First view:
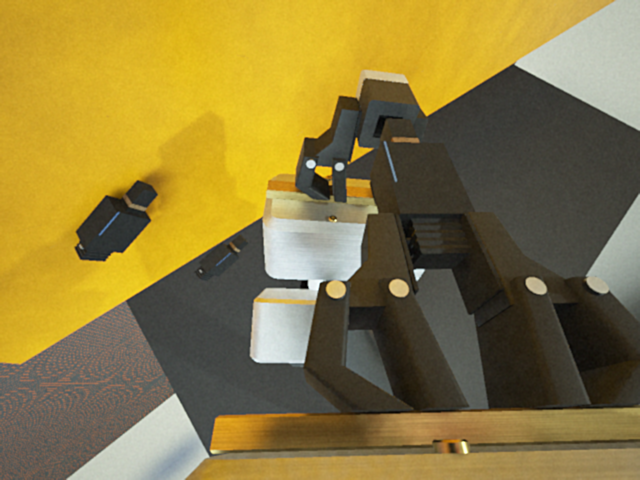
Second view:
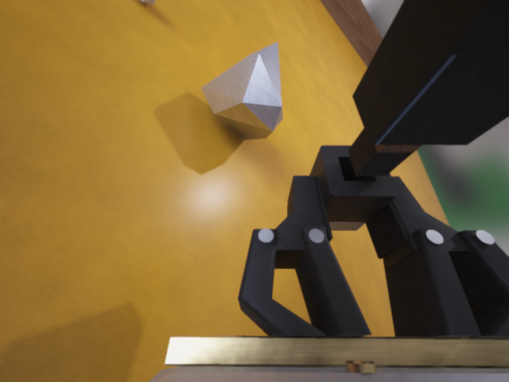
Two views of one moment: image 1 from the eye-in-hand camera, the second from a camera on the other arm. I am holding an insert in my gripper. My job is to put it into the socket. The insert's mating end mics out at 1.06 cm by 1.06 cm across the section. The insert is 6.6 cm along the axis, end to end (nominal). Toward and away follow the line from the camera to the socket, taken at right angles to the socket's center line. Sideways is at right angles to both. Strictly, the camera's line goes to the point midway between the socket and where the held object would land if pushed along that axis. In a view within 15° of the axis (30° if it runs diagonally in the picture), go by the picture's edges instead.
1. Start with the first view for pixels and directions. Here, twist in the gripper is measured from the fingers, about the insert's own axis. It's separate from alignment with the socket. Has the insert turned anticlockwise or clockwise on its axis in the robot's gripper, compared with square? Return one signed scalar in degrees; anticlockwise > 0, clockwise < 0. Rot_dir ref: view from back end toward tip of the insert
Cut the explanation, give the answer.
-4
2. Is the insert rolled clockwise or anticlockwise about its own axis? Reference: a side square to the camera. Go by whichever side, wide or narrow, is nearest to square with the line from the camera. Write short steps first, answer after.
Across its tip, its midline runs from (383, 129) to (405, 129)
Square to the camera, that would run from (383, 134) to (405, 124)
So it's rolled about 33° clockwise
So: Clockwise
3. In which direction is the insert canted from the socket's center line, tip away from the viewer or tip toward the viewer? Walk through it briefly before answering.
If it were straight, the insert would be seen about 34° from end-on
It's seen about 39° from end-on
Its back end leans 39 - 34 = 5° away from the viewer, so its tip points toward the viewer
So: Toward
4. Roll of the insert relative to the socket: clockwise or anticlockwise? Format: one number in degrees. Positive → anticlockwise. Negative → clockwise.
3
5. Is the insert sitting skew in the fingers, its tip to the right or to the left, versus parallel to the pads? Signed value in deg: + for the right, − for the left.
-2
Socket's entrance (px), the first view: (387, 127)
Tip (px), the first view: (394, 129)
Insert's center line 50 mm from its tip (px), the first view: (424, 219)
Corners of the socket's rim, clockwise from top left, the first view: (379, 114), (403, 117), (394, 139), (372, 137)
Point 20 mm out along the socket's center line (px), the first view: (395, 154)
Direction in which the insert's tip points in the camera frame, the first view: [-0.06, -0.85, 0.53]
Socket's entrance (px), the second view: (356, 168)
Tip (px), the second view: (366, 163)
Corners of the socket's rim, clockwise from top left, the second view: (337, 156), (367, 156), (376, 181), (344, 181)
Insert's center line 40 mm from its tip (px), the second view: (485, 32)
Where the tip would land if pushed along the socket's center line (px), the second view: (363, 167)
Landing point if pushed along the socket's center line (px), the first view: (393, 126)
